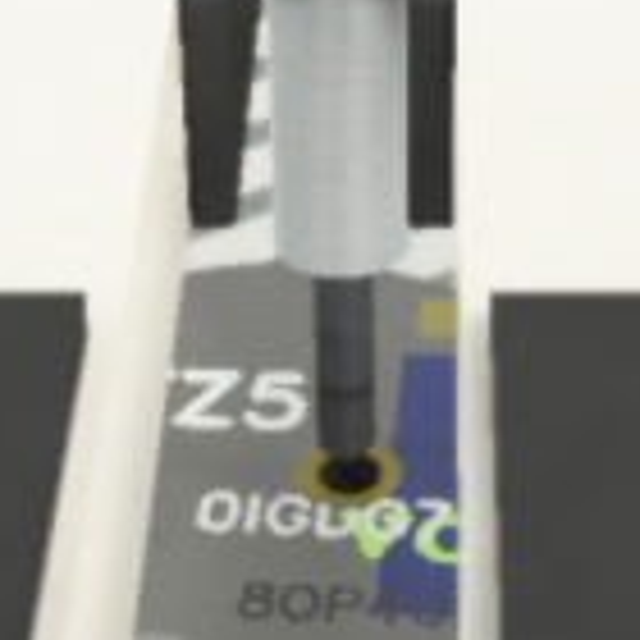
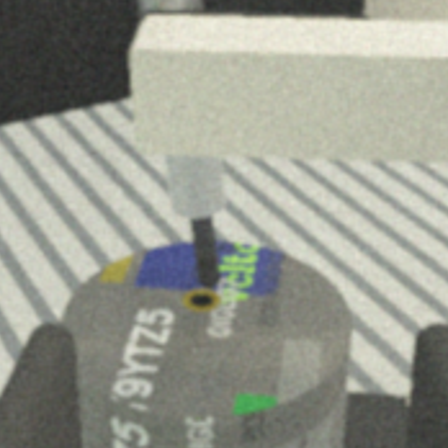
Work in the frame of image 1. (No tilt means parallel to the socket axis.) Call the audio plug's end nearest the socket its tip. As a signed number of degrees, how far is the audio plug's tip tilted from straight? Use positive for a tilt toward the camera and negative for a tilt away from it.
+6°

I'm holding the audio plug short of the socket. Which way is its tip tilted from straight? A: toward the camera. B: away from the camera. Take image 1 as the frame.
A

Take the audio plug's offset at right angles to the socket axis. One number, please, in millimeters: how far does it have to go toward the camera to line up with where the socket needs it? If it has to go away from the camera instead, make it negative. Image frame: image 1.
-1.4 mm

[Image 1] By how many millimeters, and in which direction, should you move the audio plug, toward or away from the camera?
1.4 mm away from the camera

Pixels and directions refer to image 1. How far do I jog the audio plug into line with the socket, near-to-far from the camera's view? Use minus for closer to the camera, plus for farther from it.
+1.4 mm
